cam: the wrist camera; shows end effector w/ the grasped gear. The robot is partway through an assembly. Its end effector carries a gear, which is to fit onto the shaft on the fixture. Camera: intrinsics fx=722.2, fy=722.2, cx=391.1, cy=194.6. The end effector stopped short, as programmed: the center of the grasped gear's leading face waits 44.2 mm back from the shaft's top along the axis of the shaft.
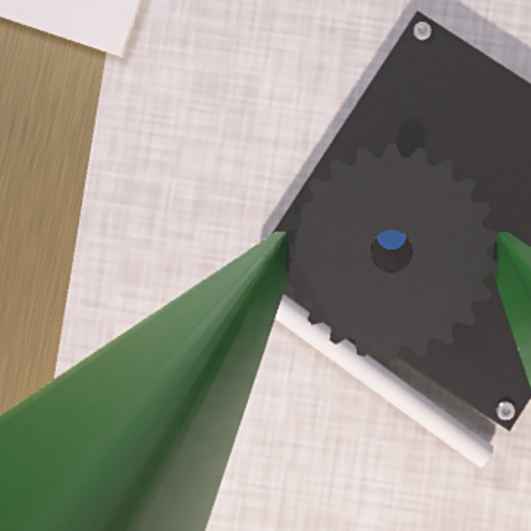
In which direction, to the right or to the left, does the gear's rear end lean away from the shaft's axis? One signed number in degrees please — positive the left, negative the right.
-0.1
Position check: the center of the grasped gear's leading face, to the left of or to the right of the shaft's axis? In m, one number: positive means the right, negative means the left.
0.0000
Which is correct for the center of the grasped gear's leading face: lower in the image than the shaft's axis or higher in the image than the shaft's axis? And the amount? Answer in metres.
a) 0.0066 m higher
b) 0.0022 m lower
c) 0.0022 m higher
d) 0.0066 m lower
b
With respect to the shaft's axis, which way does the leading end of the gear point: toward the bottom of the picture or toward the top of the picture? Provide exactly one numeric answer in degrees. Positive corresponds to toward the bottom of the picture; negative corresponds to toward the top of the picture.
1.5
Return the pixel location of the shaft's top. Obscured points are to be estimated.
(391, 234)
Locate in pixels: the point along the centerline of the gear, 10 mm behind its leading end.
(391, 251)
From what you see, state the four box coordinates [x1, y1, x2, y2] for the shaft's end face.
[376, 219, 406, 249]
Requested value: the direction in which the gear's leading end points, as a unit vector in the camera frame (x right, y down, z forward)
[0.00, 0.05, 1.00]
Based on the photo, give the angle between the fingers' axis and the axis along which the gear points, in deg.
17.8
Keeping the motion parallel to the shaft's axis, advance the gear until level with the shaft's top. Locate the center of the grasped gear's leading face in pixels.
(391, 241)
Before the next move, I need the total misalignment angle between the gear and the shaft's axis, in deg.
1.5
